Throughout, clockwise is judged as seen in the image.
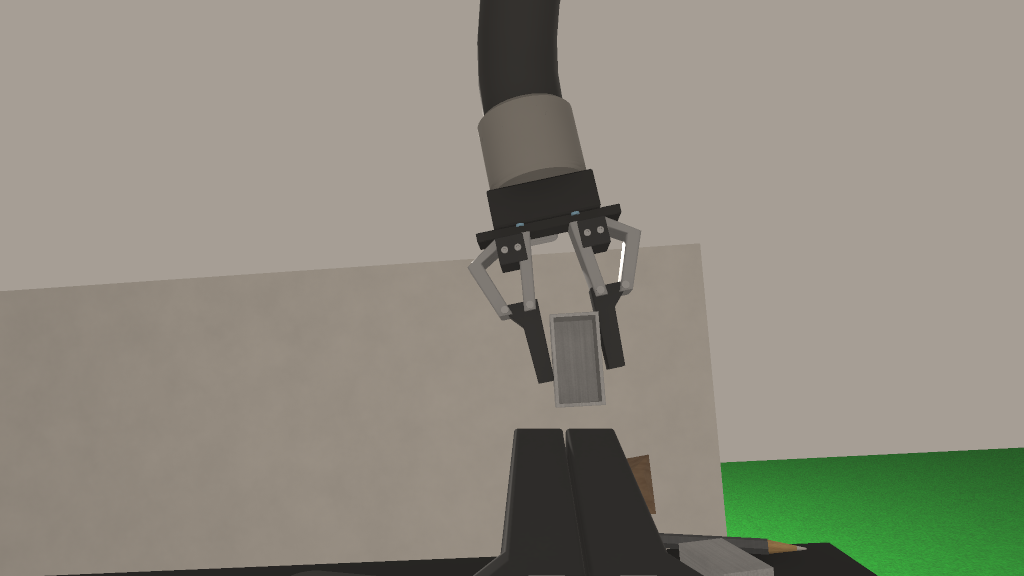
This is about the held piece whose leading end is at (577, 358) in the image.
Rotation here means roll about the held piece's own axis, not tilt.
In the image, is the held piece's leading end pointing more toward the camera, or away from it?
Toward

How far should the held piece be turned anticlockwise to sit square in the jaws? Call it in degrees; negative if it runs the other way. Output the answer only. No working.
8
